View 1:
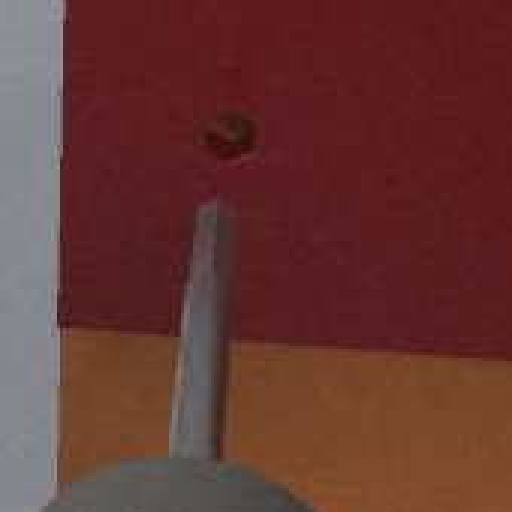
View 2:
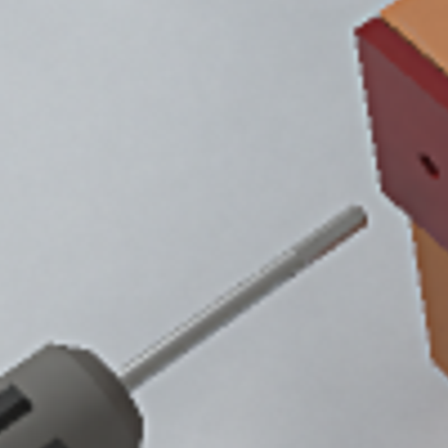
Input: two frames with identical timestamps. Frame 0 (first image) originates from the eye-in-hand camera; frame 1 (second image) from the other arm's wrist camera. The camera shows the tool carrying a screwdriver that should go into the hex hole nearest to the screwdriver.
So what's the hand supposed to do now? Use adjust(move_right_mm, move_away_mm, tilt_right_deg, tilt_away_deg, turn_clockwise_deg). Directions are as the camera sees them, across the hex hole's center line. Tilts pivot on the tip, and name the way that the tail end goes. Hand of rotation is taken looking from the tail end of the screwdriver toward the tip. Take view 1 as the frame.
adjust(0.4, -0.5, 0, 0, -2)
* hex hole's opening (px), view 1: [230, 138]
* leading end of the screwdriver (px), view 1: [217, 216]
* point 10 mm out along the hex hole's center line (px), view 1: [224, 206]
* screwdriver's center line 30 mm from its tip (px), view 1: [193, 478]
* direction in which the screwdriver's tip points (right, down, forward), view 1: [0.13, -0.47, 0.87]
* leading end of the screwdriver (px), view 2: [361, 213]
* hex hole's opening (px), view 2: [429, 166]
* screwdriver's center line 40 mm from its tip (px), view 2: [94, 403]
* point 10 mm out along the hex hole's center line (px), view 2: [366, 210]
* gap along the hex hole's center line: 11 mm
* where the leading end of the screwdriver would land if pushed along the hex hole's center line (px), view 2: [427, 167]
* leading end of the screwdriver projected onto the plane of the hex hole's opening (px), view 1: [223, 144]
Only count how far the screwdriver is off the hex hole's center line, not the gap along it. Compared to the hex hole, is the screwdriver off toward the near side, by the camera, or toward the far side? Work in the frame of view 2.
Toward the far side, 1 mm.
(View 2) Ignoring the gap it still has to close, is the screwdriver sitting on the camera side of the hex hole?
No
